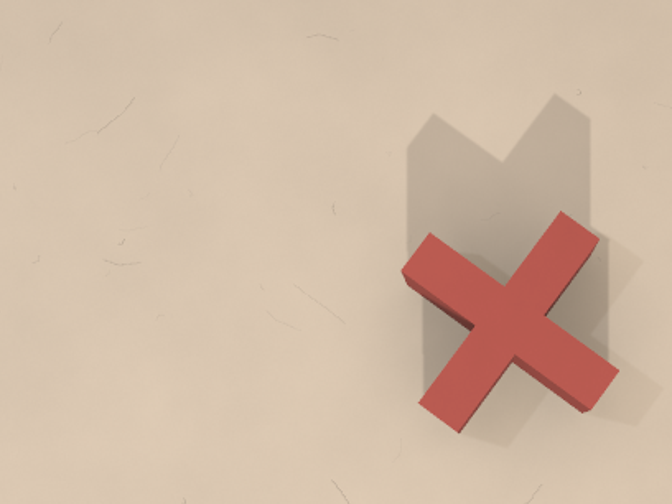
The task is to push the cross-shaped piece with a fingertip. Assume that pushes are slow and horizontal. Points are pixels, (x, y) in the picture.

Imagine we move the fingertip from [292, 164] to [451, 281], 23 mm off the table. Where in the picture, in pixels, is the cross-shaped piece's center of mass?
[508, 325]

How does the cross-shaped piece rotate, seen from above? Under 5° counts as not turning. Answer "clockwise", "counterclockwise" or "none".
none
